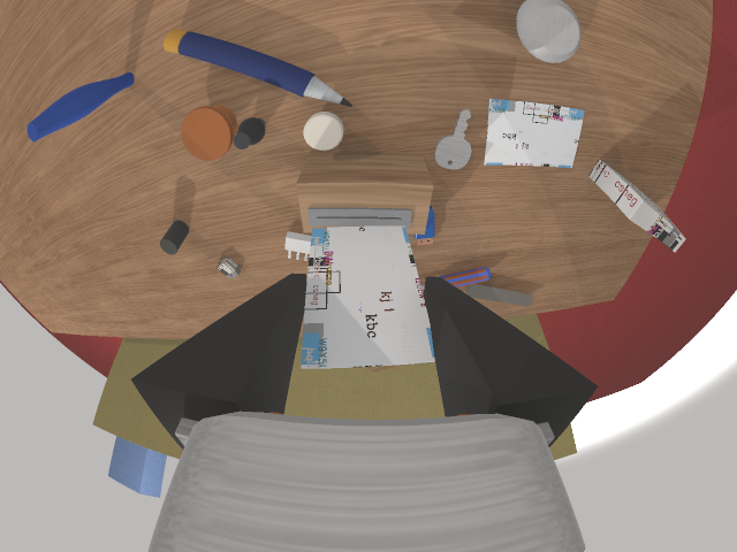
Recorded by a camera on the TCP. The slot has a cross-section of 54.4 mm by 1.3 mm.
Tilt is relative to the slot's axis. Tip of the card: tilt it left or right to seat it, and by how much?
Right by 4°

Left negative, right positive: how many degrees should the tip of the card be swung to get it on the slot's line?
4°

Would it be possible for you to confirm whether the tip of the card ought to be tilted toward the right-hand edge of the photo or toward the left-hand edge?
It ought to be tilted toward the right-hand edge.

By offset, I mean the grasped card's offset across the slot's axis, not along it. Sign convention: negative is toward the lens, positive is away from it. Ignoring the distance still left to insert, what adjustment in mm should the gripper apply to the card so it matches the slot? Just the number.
6.3

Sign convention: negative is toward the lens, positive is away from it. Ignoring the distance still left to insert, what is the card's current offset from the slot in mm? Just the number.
-6.3
